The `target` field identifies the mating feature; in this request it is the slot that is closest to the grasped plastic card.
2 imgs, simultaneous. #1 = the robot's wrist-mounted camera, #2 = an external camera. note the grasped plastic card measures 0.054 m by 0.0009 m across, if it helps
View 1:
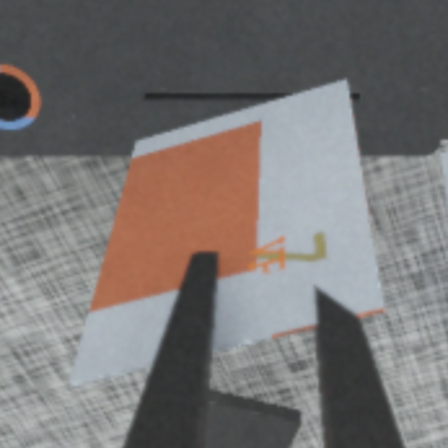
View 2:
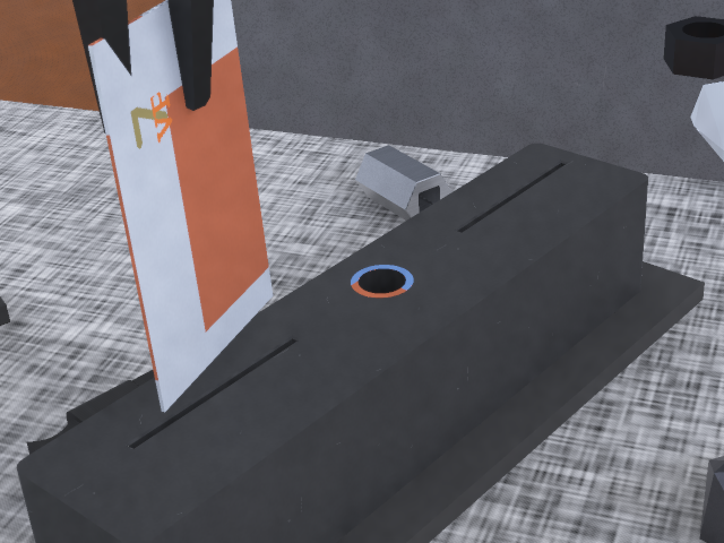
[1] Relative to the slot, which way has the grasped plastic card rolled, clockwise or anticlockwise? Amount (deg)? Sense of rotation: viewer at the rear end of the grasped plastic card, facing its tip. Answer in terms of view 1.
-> 18° anticlockwise
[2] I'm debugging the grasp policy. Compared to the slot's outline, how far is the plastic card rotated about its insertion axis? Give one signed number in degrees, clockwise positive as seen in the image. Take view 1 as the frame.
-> -18°
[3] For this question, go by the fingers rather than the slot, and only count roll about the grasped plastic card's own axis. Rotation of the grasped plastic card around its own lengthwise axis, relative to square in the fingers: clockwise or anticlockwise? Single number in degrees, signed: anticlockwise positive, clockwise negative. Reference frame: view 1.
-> 18
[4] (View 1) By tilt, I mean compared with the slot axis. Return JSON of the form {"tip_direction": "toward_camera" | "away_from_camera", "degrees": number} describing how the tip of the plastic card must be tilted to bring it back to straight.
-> {"tip_direction": "away_from_camera", "degrees": 3}
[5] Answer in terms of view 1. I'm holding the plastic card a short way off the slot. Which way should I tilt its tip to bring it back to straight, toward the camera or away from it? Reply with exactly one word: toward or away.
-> away
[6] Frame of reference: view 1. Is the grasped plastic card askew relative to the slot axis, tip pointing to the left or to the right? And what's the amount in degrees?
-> 0°
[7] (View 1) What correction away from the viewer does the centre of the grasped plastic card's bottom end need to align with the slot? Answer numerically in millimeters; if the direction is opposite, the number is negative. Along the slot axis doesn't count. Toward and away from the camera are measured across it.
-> 0
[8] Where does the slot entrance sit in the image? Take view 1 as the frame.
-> [251, 97]
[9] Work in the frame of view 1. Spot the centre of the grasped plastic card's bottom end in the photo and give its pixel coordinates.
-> [239, 112]
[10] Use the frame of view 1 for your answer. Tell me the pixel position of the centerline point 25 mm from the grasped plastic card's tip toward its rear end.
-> [235, 163]
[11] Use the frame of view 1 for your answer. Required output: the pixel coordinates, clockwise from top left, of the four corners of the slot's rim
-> [144, 94], [357, 94], [357, 100], [145, 100]
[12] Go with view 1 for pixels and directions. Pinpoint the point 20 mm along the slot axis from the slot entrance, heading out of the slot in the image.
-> [250, 130]
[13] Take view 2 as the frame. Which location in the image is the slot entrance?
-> [217, 389]
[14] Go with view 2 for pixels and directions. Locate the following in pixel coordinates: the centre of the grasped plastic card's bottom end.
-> [221, 350]
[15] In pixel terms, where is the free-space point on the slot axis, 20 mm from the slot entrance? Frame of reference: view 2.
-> [207, 320]
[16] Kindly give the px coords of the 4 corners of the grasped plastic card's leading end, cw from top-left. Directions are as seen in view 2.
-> [267, 298], [270, 299], [168, 409], [164, 408]
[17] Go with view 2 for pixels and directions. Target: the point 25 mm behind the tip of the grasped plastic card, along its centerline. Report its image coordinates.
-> [205, 259]
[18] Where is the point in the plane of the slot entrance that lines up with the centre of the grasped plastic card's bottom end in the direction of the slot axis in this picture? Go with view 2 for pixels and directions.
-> [225, 384]
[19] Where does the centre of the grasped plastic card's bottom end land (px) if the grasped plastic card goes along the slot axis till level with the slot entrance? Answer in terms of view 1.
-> [240, 96]
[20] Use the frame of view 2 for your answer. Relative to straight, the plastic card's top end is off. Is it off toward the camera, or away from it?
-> away
